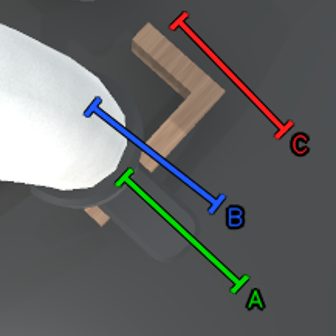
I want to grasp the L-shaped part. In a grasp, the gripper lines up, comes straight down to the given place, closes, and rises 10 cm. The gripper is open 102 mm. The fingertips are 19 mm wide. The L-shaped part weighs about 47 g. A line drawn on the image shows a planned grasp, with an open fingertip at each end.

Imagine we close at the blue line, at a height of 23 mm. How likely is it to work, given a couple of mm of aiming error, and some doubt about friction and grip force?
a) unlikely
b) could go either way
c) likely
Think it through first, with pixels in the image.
Open fingertips: (92, 107) and (216, 203)
Way in: clear.
The fingers overlap it by 7 mm from their tips.
Width at the pads: 16 mm
Once gripped, the pads press on it head-on.
Weight: about 47 g
Center of mass: (158, 124), 20 mm horizontally from the middle of where it's gripped
The pads can hold that.
Answer: c
